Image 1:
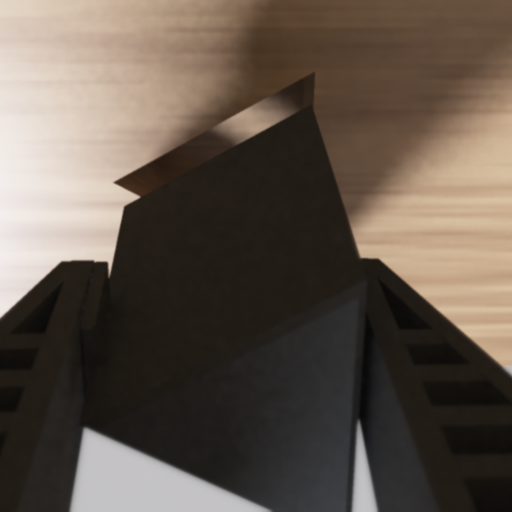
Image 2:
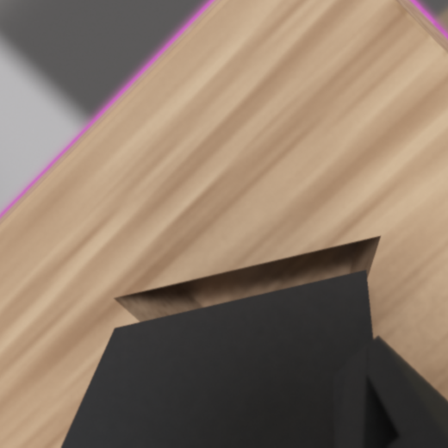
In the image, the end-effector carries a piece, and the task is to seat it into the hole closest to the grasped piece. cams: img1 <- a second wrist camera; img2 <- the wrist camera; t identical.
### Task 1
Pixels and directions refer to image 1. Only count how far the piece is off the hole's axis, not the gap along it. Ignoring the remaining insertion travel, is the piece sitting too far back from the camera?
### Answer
Yes.
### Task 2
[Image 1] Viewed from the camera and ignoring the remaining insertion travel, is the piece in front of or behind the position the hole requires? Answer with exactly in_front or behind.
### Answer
behind
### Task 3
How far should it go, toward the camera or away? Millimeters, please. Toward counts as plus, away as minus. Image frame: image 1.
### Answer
+1 mm
